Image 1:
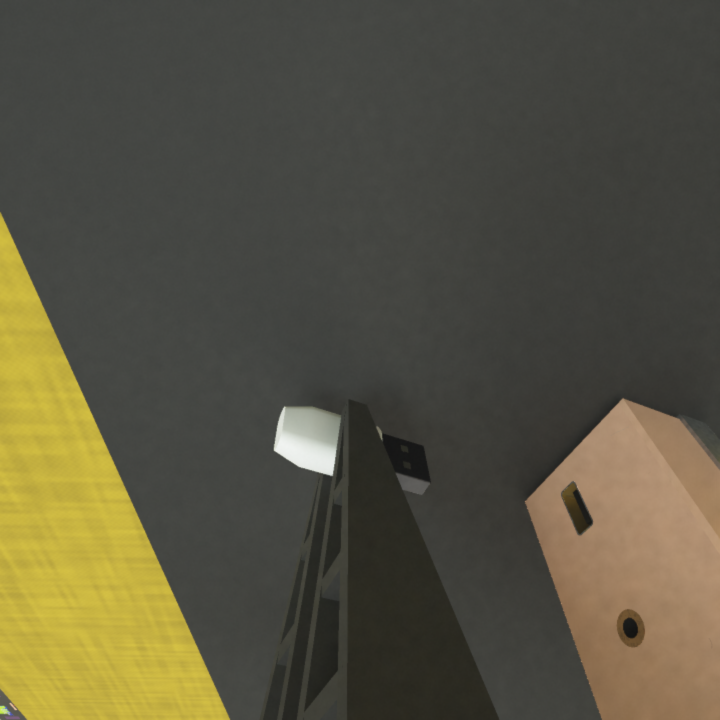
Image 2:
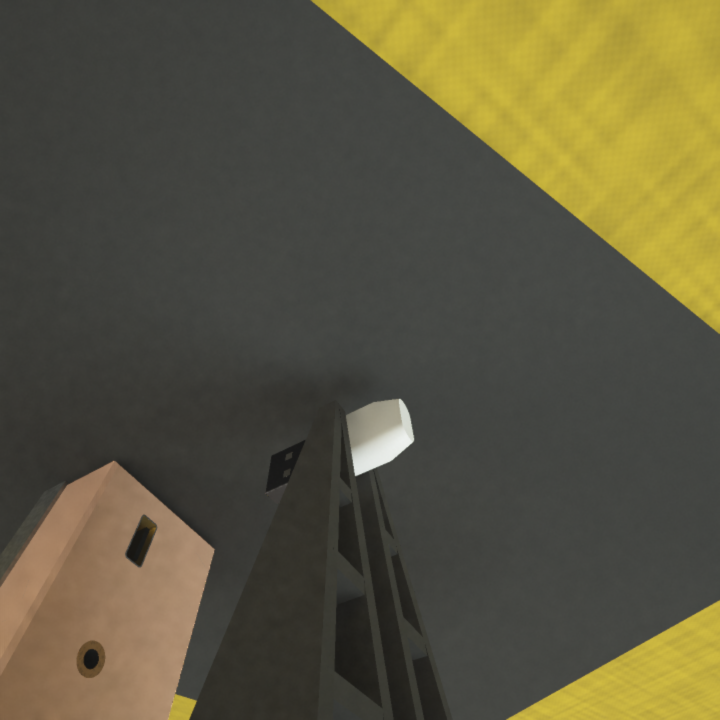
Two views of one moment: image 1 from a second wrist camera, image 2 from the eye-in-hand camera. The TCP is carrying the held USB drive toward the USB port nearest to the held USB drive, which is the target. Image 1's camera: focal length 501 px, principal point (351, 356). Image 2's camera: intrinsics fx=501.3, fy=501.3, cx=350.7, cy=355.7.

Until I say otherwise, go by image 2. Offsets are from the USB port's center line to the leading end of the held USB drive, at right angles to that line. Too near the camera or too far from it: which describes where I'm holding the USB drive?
Too near the camera.

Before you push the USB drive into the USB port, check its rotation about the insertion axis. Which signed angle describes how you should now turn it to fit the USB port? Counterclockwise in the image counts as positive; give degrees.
-2°

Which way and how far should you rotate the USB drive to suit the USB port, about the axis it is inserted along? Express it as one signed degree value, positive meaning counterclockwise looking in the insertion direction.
-2°

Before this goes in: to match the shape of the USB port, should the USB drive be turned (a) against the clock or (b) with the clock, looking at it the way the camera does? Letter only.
b
